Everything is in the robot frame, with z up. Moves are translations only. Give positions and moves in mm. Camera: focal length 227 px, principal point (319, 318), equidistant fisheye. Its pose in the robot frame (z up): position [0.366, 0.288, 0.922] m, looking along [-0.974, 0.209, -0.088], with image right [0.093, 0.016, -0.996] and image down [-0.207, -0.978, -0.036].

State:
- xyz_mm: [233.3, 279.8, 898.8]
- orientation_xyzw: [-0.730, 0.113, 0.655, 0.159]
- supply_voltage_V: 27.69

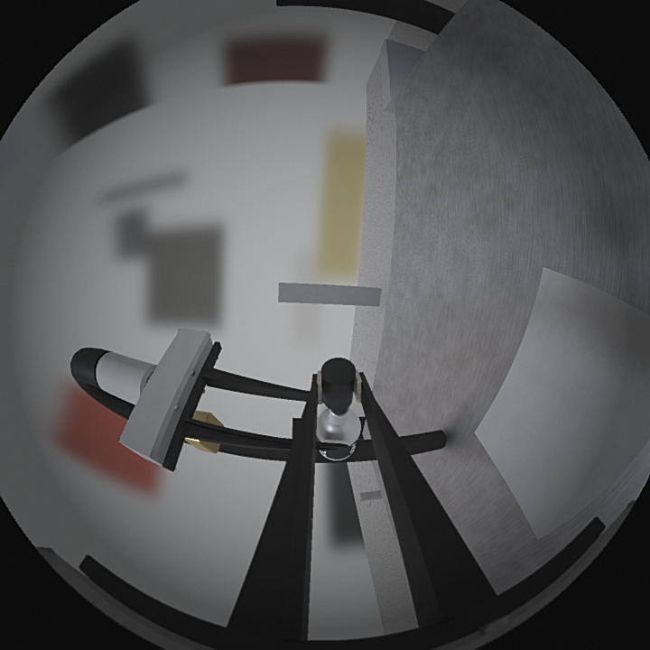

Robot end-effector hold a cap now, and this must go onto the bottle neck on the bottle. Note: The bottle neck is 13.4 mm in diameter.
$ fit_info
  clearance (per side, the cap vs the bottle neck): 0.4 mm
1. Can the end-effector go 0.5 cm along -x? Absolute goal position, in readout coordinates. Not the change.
[228.3, 279.8, 898.8]
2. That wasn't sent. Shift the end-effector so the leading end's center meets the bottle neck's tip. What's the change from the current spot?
[-9.0, -7.5, -2.9]
